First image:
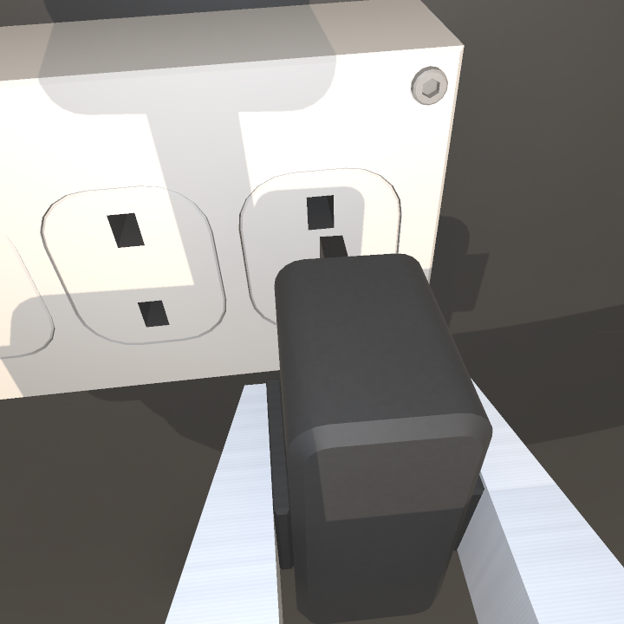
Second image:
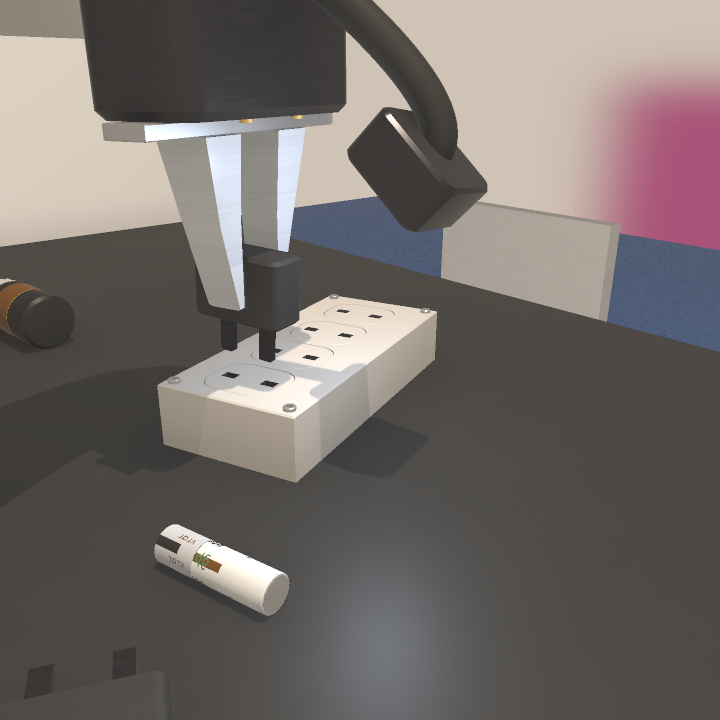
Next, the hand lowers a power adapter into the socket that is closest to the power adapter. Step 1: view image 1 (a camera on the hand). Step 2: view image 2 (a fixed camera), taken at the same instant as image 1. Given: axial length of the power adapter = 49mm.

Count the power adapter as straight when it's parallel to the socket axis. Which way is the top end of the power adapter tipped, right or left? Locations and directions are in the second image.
It's tipped right.

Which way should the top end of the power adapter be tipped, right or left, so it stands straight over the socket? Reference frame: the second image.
It should be tipped left.

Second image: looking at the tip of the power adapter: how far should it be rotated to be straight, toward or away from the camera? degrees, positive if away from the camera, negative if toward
-1.7°

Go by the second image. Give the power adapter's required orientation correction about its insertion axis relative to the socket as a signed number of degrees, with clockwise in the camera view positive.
-2.1°

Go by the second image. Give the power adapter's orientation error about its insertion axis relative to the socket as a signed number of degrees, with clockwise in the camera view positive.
2.1°

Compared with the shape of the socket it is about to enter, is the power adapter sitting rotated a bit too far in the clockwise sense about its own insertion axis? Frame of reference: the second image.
Yes
